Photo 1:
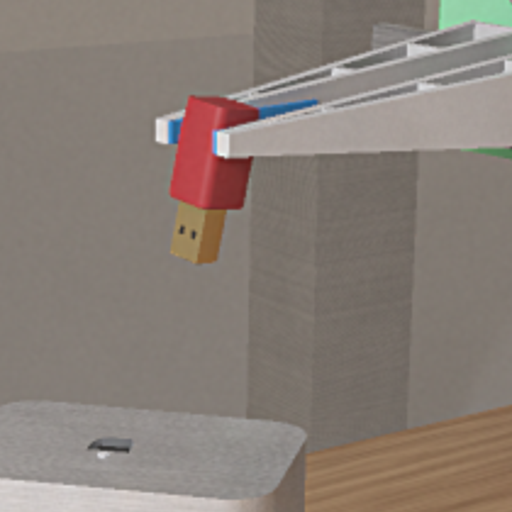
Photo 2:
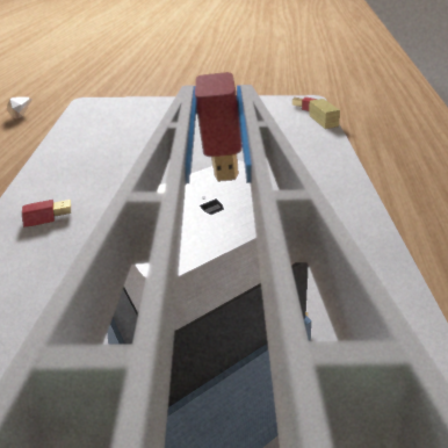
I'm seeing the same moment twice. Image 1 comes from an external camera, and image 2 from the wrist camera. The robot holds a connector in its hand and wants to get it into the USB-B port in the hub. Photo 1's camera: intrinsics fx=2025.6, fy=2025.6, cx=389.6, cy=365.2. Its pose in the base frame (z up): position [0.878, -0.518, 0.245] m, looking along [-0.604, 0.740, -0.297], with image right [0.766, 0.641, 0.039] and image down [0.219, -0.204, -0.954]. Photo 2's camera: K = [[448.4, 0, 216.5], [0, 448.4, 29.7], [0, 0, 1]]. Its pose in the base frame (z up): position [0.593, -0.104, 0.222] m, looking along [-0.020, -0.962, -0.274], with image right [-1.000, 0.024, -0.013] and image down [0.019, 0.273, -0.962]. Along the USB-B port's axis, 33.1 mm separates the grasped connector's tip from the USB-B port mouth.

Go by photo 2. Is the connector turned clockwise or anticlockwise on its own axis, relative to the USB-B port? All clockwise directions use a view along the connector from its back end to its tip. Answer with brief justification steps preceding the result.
Across its tip, its midline runs from (213, 174) to (238, 172)
Matched to the USB-B port, that would run from (215, 179) to (236, 168)
So it's rolled about 32° clockwise
=> clockwise

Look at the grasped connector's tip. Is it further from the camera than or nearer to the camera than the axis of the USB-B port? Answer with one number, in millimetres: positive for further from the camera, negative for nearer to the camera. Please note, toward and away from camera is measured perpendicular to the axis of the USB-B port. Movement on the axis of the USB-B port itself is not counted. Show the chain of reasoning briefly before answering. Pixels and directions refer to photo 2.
Photo 2: tip at (226, 173), USB-B port at (212, 207)
Photo 1: tip at (195, 258), USB-B port at (112, 444)
Let g be the gap along the axis, d the offset away from photo 2's camera, and s the offset to the right in photo 2
s ≈ 5.0 mm
In photo 2 it looks 9.7 mm out along the axis: 0.79 g + 0.61 d - 0.01 s = 9.7
In photo 1 it looks 38.5 mm out along the axis: 0.94 g - 0.22 d + 0.25 s = 38.5
Solving: g = 33.3 mm, d = -27.1 mm
=> -27.1

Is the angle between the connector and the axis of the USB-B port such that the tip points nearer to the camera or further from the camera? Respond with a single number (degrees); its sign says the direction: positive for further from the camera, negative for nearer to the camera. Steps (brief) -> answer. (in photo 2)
If it were straight, the connector would be seen about 56° from end-on
It's seen about 48° from end-on
Its back end leans 56 - 48 = 8° nearer to the camera, so its tip points further from the camera
=> +8

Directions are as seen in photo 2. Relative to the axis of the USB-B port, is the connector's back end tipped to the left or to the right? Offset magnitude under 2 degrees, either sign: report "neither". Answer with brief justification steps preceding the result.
Tip at (226, 173)
30 mm back along its center line: (215, 92)
If it were straight, that would be at (225, 85)
The difference has a component of 10.2 px to the left
At about 3.4 px/mm, that's 10.2 / 3.4 = 3.0 mm
Its back end leans asin(3.0 / 30) = 6° that way, so its tip points to the right
=> left

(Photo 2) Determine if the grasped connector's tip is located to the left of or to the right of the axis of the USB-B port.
right

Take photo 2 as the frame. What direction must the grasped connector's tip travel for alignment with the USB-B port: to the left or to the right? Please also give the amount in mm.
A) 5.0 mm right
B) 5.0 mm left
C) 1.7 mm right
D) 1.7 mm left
B
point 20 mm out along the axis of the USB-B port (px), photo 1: (112, 349)
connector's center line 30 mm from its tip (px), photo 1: (221, 117)
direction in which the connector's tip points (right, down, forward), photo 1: [-0.21, 0.95, 0.25]
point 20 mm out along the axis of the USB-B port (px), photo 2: (211, 162)
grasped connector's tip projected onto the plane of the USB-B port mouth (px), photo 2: (227, 259)
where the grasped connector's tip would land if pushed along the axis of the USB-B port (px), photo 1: (193, 409)

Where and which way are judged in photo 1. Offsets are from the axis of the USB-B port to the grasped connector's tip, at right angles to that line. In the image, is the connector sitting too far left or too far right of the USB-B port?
Right

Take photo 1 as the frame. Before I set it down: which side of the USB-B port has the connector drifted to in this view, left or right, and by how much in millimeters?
Right, 16.6 millimeters

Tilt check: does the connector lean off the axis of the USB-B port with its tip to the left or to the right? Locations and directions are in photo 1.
left

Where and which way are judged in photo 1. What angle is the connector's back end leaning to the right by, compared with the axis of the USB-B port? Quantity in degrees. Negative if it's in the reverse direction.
+10
